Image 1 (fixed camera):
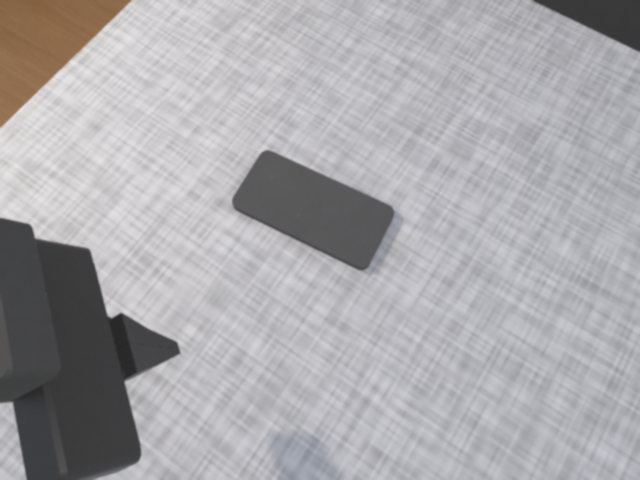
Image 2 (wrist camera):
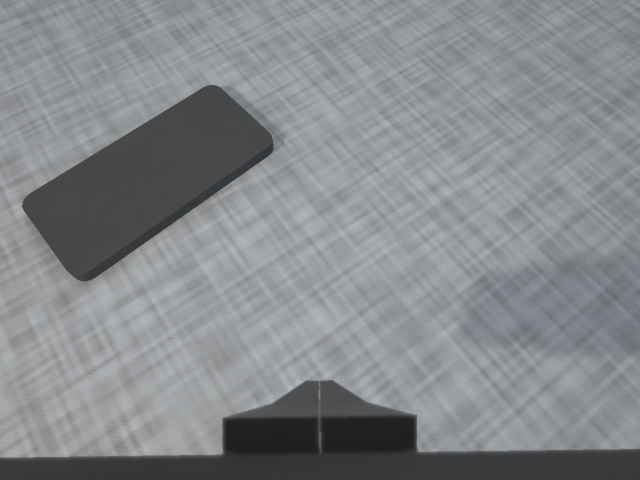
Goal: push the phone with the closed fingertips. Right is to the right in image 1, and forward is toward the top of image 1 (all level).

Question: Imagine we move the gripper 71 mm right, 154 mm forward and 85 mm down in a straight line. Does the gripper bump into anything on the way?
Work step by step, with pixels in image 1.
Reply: Path of the gripper's tip: (173, 351) to (285, 203)
Height above the table: 80 mm to -5 mm
After 157 mm, a finger hits the phone at (266, 222).
Answer: Yes
